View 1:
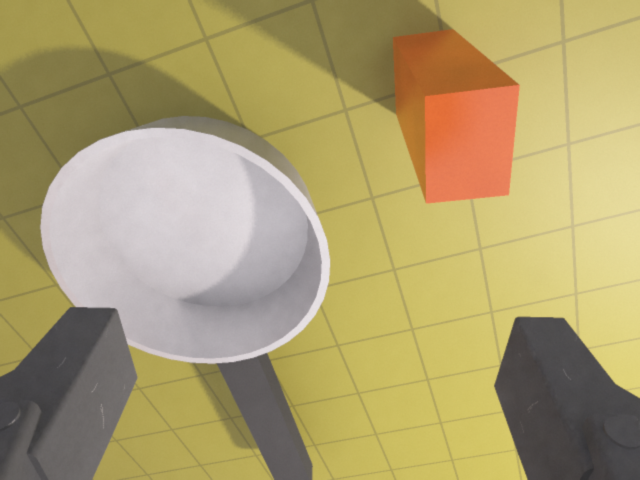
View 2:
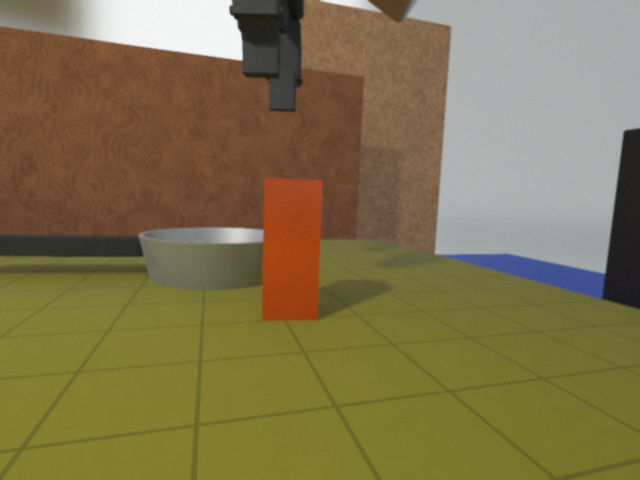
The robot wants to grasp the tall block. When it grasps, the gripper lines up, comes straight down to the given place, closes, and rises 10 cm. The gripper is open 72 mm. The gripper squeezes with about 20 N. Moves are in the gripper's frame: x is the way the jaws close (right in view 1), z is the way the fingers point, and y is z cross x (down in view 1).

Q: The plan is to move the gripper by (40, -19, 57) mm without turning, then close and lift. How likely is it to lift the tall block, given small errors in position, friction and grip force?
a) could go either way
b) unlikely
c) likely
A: a

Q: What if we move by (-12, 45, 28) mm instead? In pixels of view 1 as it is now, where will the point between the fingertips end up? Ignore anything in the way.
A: (275, 387)

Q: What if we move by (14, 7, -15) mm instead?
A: (391, 443)

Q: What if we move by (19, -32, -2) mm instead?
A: (440, 210)

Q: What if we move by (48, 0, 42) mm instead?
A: (499, 235)

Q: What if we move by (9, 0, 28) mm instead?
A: (355, 265)

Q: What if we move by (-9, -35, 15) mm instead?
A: (266, 146)

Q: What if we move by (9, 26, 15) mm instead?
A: (353, 382)
